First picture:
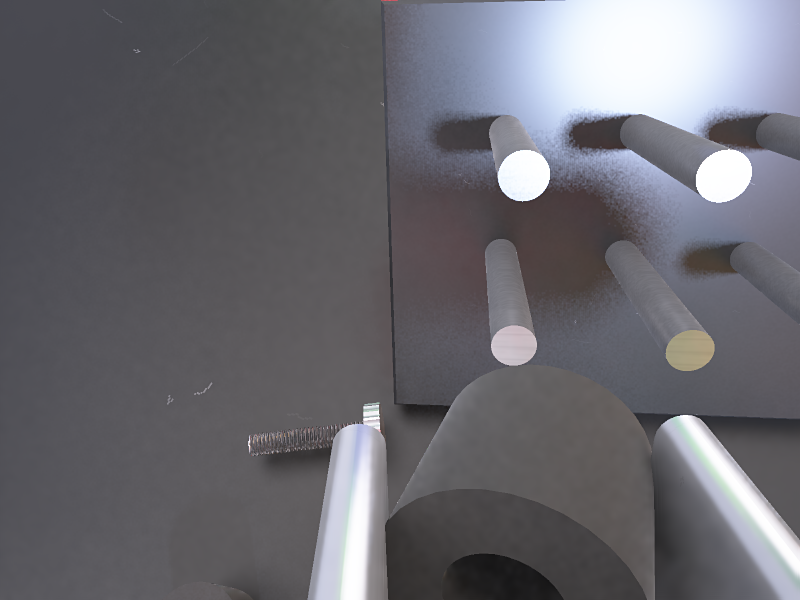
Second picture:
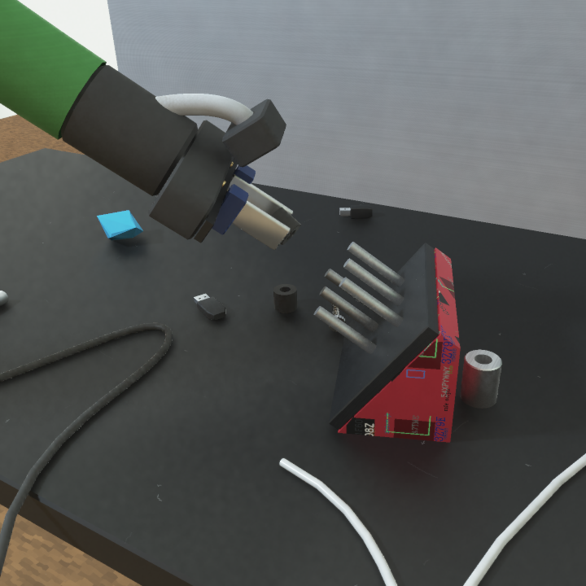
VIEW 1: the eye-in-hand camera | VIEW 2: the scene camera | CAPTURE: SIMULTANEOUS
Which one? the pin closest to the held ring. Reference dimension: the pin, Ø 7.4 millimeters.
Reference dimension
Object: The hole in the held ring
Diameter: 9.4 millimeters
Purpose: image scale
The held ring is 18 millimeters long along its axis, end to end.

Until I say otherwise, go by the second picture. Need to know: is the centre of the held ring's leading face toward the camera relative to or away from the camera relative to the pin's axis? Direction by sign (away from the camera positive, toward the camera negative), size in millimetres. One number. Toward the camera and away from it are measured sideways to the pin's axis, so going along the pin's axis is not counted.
-3.2

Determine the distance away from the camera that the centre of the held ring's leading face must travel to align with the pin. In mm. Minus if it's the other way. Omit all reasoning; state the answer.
3.2

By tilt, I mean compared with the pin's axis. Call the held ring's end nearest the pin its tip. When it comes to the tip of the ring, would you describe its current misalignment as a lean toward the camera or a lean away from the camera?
Toward

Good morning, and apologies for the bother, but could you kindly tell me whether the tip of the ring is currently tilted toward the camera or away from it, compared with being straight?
Toward

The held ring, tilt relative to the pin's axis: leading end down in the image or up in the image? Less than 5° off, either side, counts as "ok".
Down
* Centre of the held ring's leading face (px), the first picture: [542, 454]
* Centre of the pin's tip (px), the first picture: [513, 345]
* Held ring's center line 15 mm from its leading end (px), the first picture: [511, 571]
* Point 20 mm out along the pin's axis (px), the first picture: [524, 416]
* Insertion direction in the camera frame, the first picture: [0.09, -0.39, 0.91]
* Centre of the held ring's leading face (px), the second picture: [291, 234]
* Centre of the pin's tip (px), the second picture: [327, 272]
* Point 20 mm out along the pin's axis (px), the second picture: [305, 256]
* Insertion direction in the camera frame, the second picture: [0.81, 0.57, 0.16]
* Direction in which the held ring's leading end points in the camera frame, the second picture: [0.73, 0.68, -0.07]
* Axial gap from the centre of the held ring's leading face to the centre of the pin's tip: 37.9 mm
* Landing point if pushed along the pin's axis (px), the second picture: [333, 265]
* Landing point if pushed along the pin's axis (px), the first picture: [515, 302]

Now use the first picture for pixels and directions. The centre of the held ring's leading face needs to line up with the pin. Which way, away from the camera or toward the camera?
Away

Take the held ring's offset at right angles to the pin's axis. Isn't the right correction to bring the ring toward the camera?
No
